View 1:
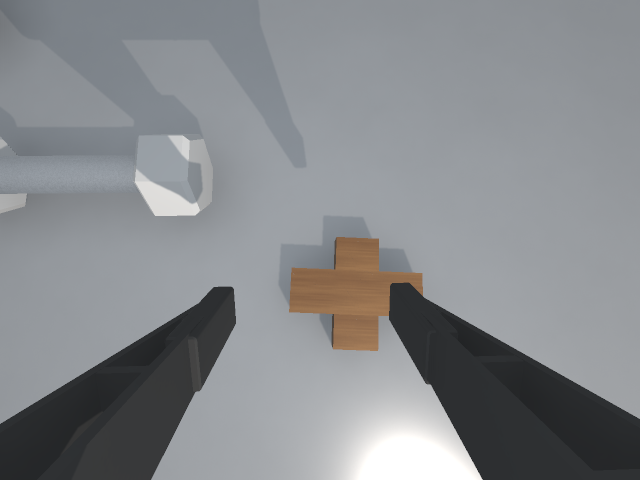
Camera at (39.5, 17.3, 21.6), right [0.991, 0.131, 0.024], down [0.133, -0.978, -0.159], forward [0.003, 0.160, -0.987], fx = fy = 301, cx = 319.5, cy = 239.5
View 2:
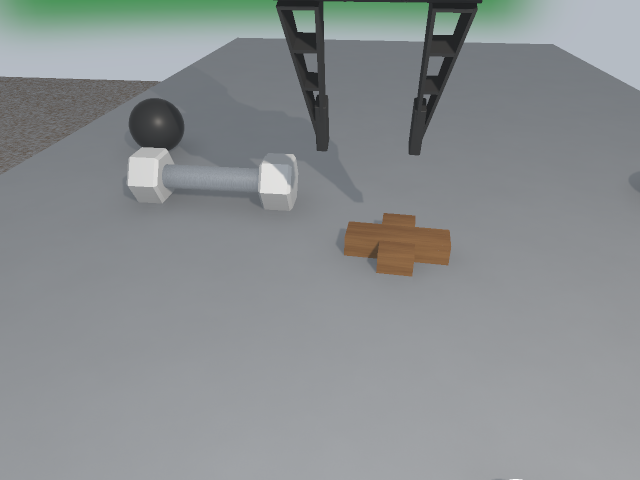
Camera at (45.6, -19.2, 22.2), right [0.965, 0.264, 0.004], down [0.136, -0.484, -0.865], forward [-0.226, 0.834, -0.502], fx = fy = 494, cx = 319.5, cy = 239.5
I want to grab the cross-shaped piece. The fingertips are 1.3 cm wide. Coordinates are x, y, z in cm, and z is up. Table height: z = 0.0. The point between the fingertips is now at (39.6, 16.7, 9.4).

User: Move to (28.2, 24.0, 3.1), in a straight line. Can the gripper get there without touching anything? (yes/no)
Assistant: no

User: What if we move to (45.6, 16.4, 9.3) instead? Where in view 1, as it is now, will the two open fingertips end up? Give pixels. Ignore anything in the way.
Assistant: (385, 334) and (537, 330)

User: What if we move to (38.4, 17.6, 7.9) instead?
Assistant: (221, 280) and (356, 277)

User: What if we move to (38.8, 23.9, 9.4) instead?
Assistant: (245, 134) and (385, 133)
